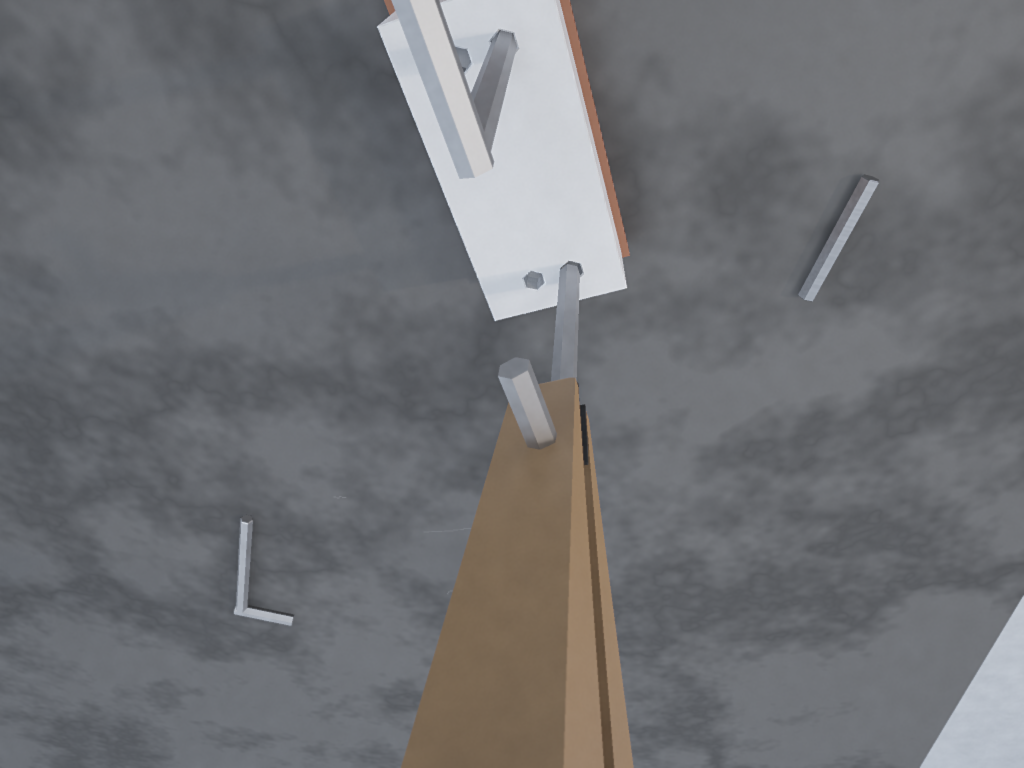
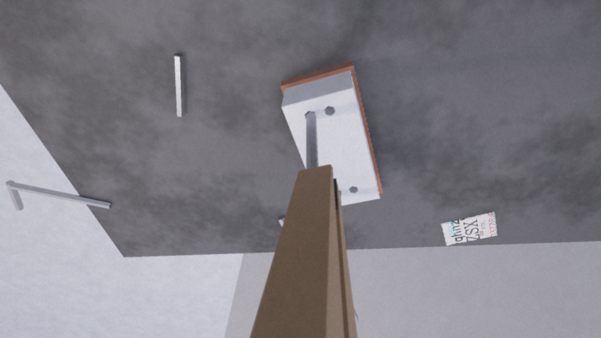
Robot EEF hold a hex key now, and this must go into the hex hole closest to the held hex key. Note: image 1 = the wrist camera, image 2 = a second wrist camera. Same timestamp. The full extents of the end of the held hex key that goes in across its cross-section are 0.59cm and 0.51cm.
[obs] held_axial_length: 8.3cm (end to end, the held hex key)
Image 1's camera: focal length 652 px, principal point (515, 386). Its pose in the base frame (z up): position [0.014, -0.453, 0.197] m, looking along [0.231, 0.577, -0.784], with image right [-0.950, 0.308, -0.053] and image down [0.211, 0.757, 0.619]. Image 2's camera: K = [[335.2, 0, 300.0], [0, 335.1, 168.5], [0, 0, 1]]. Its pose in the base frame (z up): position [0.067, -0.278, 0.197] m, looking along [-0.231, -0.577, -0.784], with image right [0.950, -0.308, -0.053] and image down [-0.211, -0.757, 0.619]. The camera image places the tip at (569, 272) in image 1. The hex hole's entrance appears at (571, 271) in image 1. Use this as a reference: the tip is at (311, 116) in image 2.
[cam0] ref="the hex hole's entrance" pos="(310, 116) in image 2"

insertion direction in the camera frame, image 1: [0.05, -0.62, 0.78]
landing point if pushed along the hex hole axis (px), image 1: (569, 271)
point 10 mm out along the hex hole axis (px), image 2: (309, 125)
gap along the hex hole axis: 0.3 mm
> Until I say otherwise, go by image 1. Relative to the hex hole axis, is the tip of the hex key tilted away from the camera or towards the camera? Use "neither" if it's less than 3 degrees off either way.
neither
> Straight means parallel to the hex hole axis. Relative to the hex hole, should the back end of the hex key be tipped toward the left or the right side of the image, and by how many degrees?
Toward the right side, 2 degrees
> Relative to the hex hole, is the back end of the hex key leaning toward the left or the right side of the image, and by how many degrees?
Toward the left side, 2 degrees
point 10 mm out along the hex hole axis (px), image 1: (572, 288)
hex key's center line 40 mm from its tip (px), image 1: (565, 356)
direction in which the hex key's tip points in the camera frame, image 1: [0.09, -0.63, 0.77]
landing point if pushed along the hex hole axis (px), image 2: (311, 115)
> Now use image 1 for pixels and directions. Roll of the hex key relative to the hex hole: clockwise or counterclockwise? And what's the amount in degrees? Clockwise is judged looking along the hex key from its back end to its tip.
0 degrees
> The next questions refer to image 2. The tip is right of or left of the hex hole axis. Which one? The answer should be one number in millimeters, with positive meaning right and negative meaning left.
0.6
